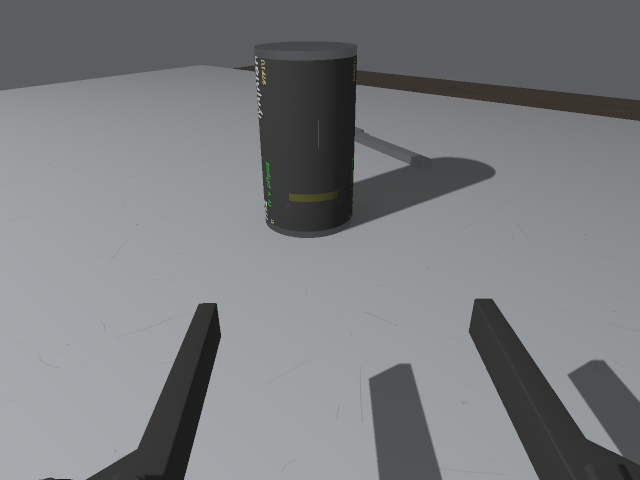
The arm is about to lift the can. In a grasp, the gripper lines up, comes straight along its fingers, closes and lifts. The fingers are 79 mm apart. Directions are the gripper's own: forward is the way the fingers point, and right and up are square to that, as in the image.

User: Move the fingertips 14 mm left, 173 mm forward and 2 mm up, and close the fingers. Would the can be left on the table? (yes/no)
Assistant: yes
